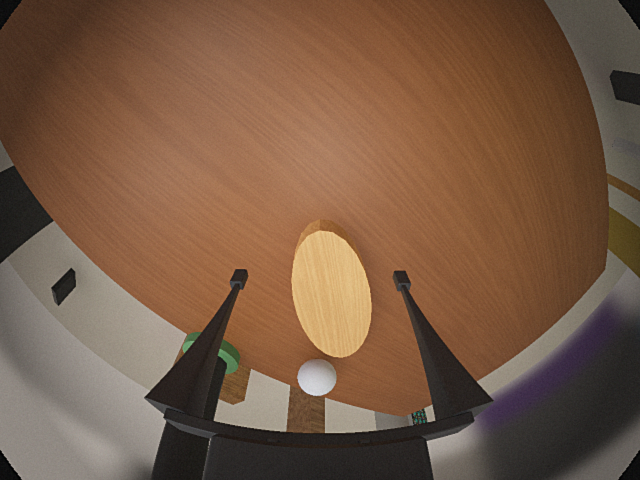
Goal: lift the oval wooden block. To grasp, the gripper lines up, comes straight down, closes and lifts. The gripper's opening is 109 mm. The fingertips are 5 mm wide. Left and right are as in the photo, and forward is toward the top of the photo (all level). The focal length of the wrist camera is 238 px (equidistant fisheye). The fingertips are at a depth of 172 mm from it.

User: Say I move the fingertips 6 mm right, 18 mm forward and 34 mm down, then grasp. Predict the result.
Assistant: A finger catches its edge, and pushes it aside.

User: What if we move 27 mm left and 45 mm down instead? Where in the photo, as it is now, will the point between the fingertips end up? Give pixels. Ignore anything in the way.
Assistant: (290, 243)

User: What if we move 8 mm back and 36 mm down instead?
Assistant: (320, 256)

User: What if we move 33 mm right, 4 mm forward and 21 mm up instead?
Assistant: (369, 289)

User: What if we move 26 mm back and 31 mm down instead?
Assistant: (320, 276)

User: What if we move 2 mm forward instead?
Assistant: (320, 272)

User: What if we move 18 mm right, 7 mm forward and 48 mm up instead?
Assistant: (351, 318)

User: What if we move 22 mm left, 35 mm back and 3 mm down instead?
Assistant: (293, 305)
